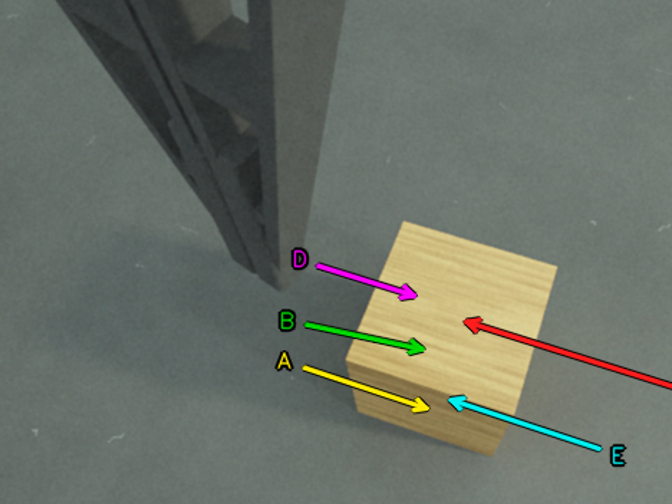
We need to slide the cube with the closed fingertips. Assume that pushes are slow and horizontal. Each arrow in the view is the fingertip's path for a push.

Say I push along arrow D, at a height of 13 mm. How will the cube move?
It slides, and turns clockwise by about 25° (seen from above).
